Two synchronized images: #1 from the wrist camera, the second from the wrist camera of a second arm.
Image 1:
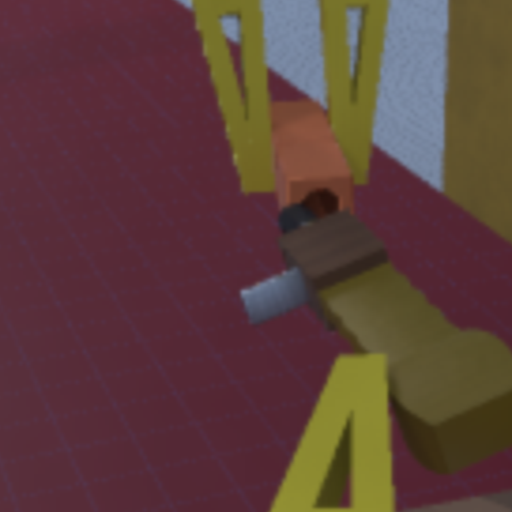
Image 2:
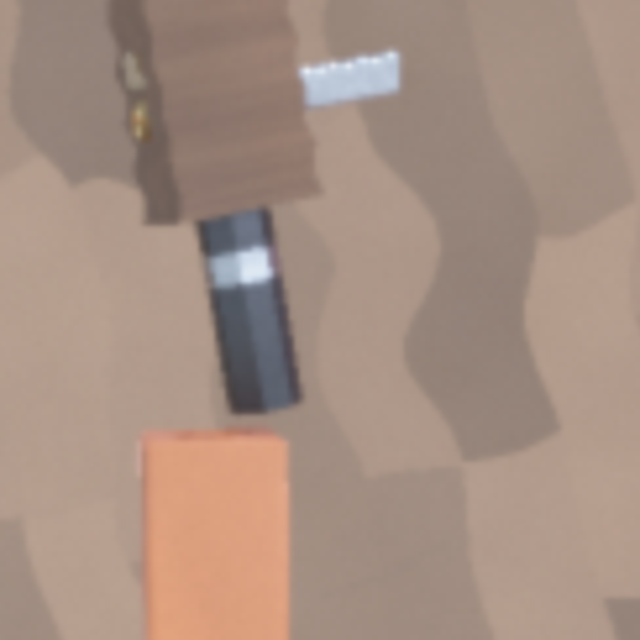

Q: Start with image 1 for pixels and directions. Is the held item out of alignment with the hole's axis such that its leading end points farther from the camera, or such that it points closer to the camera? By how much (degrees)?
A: 1° farther

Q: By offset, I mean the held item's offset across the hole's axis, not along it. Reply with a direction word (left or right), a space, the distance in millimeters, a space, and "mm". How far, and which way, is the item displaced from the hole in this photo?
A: left 3.7 mm

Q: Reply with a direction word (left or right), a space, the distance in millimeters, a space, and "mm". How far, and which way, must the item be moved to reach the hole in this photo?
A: right 3.7 mm

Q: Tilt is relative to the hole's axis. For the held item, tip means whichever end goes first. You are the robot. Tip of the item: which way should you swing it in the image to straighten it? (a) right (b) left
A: a

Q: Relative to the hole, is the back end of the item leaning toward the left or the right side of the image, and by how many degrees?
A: Toward the right side, 10 degrees
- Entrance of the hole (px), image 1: (320, 207)
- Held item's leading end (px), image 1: (294, 219)
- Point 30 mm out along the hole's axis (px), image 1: (354, 302)
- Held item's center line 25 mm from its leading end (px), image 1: (352, 283)
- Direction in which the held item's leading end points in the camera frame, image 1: [-0.25, -0.26, 0.93]
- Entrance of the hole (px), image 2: (210, 434)
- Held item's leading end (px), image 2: (266, 408)
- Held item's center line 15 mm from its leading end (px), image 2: (225, 173)
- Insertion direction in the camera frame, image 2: [0.03, 1.00, 0.08]
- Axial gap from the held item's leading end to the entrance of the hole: 1.5 mm
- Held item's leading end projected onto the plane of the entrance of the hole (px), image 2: (266, 431)
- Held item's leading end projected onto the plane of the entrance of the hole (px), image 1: (293, 215)

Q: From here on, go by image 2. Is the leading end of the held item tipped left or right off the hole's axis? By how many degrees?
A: 9° right

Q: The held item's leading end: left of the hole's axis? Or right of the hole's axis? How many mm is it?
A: 3.5 mm right

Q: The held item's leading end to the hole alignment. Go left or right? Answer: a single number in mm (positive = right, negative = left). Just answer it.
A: -3.5
